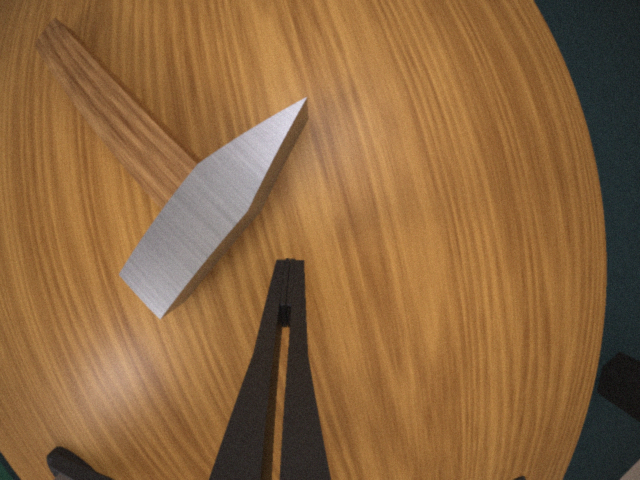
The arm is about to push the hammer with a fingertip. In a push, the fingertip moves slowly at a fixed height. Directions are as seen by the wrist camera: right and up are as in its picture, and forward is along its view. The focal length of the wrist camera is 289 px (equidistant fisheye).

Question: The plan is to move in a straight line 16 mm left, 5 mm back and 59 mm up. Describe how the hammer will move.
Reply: It slides, and turns counterclockwise by about 15° (seen from above).

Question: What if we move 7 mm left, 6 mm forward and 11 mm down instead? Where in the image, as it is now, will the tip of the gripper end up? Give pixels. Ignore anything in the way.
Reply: [277, 291]

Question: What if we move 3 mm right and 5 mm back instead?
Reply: [297, 271]
